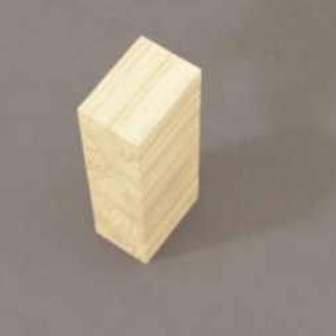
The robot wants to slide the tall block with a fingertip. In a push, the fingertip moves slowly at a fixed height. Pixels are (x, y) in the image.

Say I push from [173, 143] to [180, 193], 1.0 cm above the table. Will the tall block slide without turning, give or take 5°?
No
